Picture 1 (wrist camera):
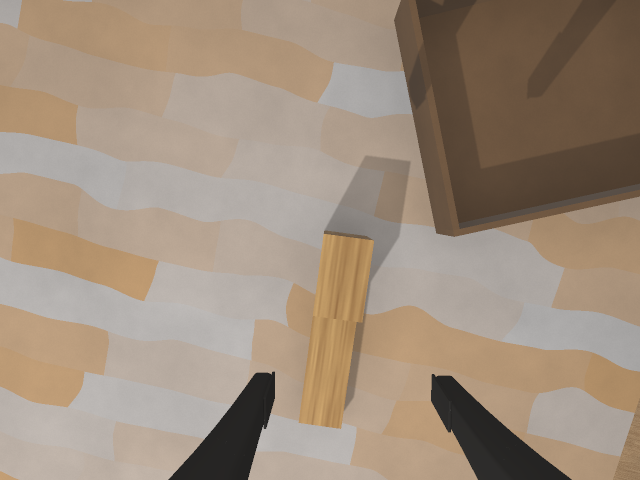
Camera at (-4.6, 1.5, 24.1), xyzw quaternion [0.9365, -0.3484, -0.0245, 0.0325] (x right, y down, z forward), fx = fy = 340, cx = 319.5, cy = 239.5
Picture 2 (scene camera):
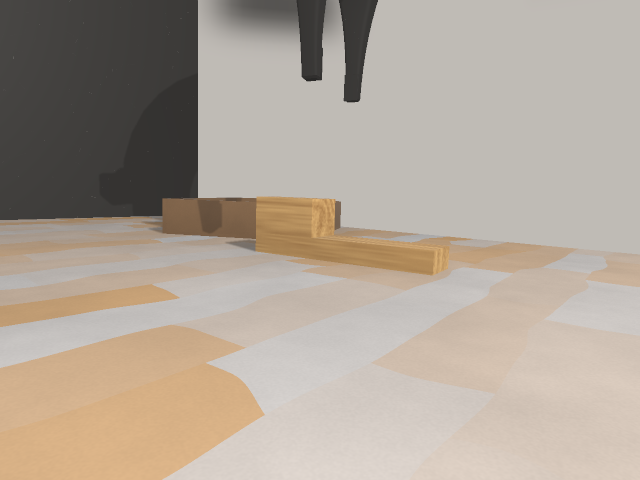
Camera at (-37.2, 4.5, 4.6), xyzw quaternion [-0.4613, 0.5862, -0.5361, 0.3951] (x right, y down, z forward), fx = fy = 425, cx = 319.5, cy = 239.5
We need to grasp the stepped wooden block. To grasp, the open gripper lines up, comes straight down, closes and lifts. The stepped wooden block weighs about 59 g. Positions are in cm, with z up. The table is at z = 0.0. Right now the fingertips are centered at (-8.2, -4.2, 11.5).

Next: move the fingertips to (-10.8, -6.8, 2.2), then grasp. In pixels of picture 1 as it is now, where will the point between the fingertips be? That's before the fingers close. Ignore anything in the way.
(338, 369)

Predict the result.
The fingers miss it, and close on air.
